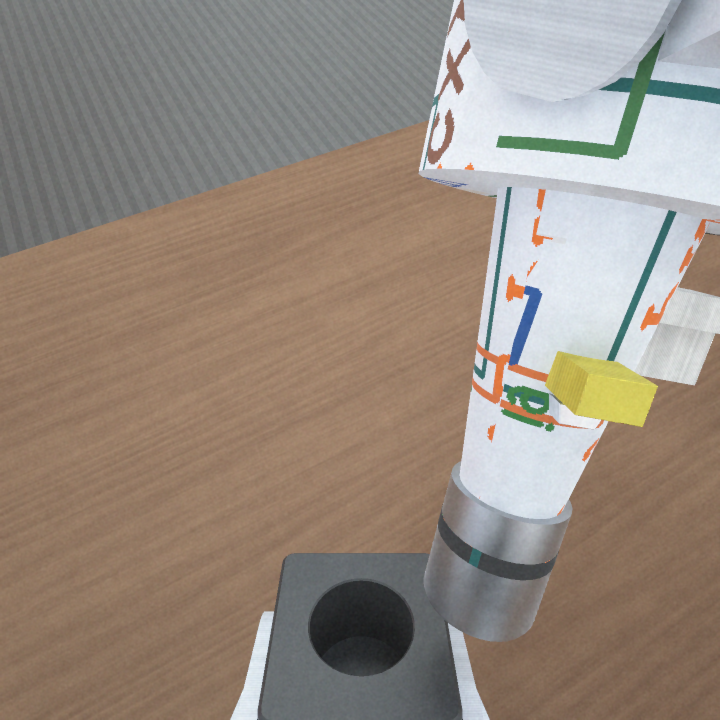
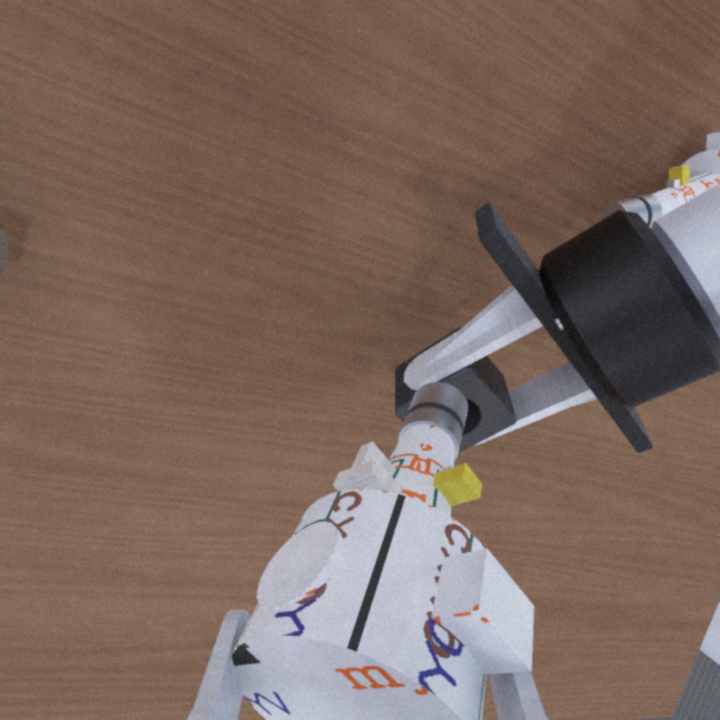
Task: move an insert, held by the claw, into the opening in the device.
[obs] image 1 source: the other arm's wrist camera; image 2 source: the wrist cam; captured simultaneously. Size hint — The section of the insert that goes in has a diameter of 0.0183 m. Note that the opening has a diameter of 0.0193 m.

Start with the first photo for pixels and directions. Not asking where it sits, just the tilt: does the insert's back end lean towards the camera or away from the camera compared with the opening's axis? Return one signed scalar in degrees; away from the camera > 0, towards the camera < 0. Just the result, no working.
+12
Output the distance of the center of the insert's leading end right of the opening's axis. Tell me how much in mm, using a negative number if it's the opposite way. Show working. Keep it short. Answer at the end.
Tip at (476, 598), opening at (361, 622)
Gap along the axis ≈ 13.9 mm
Pushed straight in, it lands at (468, 651)
Its miss has a component of 109.3 px right
Scale that way ≈ 5.56 px/mm
Offset = 109.3 / 5.56 = 19.7 mm
So: +19.7
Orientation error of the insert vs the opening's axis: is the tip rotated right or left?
left
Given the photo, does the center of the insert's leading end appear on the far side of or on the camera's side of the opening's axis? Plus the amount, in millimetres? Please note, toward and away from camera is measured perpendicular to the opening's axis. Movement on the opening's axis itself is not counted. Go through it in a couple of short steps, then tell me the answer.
The first photo: tip at (476, 598), opening at (361, 622)
The second photo: tip at (440, 403), opening at (455, 417)
Let g be the gap along the axis, d the offset away from the first photo's camera, and s the offset to the right in the first photo
s ≈ 19.7 mm
In the first photo it looks 3.7 mm out along the axis: 0.59 g + 0.8 d - 0.13 s = 3.7
In the second photo it looks -4.0 mm across the axis (right is positive): -0.95 d - 0.32 s = -4.0
Solving: g = 13.9 mm, d = -2.4 mm
So: camera's side, 2.4 mm
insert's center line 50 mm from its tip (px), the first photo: (566, 303)
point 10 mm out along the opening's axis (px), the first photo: (361, 585)
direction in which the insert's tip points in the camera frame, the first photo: [-0.18, 0.94, 0.28]
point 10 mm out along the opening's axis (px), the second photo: (457, 436)
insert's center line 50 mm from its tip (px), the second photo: (405, 520)
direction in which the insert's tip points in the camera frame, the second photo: [0.30, -0.52, 0.80]
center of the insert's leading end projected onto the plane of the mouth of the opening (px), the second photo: (437, 378)
